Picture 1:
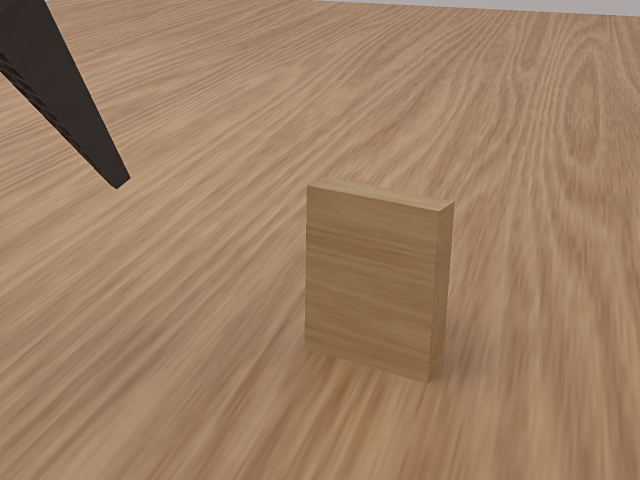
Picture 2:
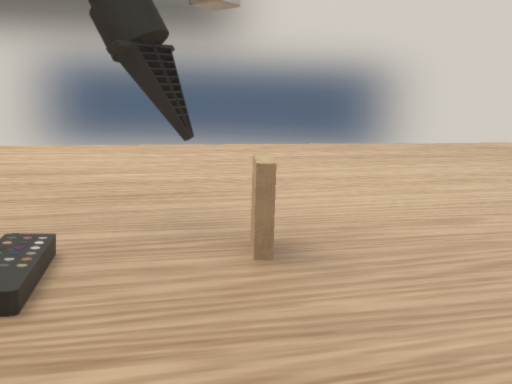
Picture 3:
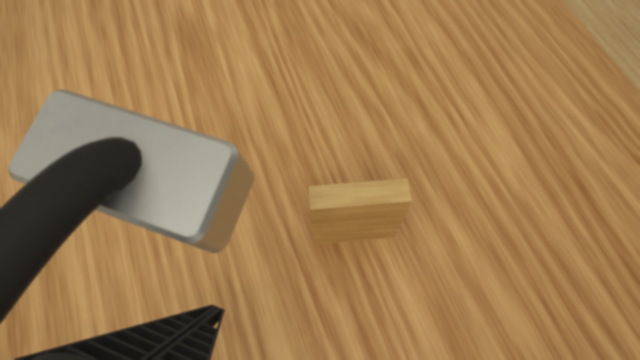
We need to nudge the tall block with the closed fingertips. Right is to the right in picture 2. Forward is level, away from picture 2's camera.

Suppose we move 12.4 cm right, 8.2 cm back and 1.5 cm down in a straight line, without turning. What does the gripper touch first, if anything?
The tall block
